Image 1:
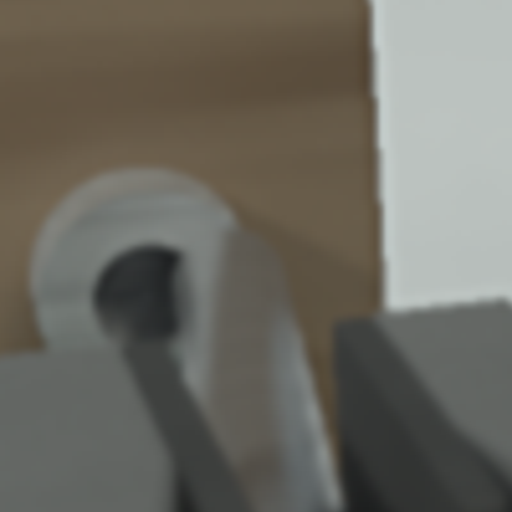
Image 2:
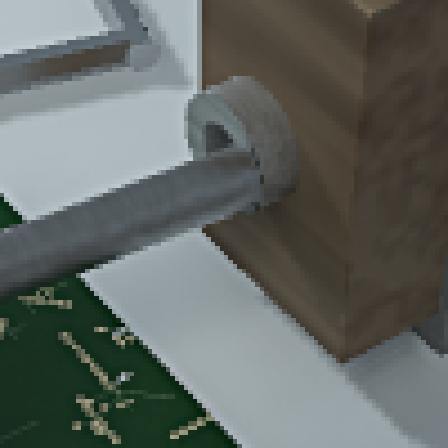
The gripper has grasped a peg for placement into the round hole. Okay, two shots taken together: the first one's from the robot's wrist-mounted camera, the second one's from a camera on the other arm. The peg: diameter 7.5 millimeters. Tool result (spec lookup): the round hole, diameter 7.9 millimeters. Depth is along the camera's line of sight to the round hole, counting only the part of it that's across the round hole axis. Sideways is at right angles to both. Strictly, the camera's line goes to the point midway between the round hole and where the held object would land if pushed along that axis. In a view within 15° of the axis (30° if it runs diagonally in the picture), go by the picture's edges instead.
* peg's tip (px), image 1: (229,279)
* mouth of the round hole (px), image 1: (149,299)
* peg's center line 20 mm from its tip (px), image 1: (247,381)
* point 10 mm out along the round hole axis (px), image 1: (169,347)
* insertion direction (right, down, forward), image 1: [-0.04, -0.37, 0.93]
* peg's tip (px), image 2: (247,174)
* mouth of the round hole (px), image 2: (222,154)
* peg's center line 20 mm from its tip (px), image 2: (94,232)
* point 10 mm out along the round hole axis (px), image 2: (152,186)
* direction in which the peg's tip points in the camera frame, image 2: [0.86, -0.36, 0.36]
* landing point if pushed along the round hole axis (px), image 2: (250,173)
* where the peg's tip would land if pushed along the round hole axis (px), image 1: (228,277)
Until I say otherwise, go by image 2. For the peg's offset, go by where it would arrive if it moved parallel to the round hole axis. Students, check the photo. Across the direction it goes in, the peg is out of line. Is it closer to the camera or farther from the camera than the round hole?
Closer
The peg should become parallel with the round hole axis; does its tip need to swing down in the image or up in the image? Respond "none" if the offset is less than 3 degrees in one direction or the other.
up
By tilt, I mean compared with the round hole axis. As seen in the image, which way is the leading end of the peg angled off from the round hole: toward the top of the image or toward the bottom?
bottom
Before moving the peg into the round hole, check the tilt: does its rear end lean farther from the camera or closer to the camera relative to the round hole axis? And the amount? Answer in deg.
3.6 degrees farther
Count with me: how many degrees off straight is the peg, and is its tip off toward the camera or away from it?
3.6 degrees, toward the camera.
